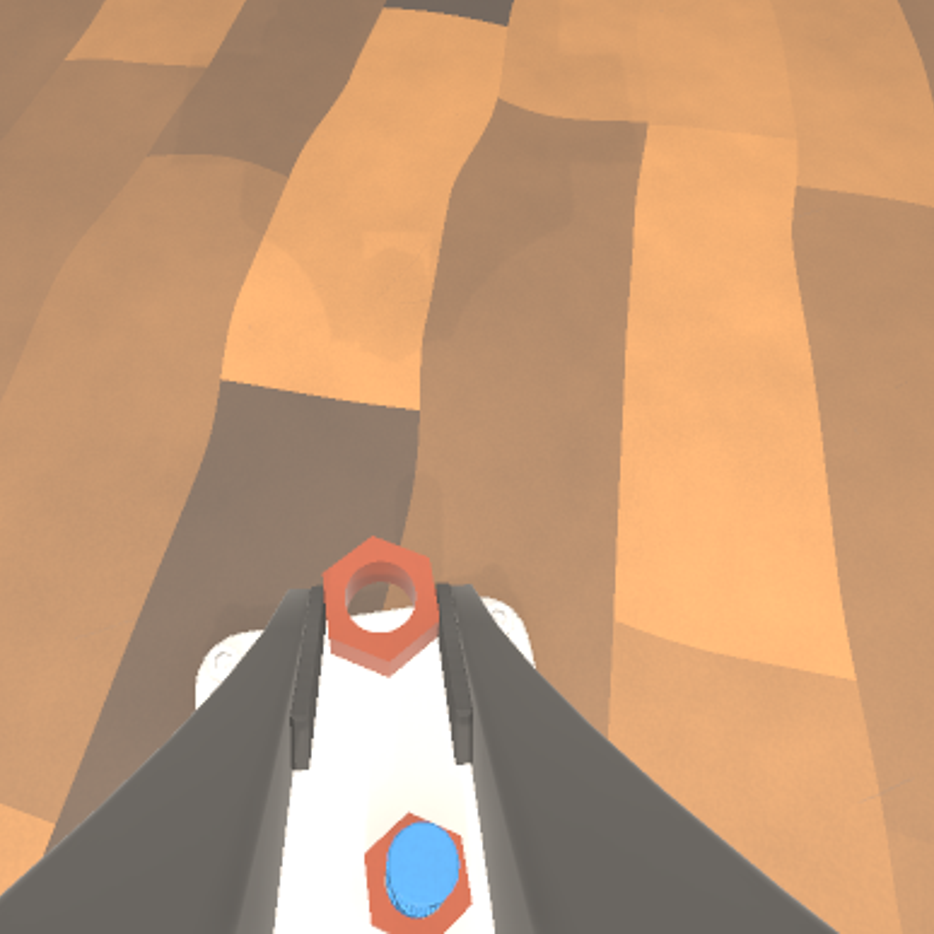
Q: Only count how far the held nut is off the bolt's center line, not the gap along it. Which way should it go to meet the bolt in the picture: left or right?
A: Right

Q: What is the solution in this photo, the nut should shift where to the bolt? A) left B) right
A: B

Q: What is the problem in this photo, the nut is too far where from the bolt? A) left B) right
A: A

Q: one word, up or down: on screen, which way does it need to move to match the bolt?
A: down

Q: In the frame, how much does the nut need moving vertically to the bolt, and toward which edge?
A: 31.3 mm, toward the bottom edge
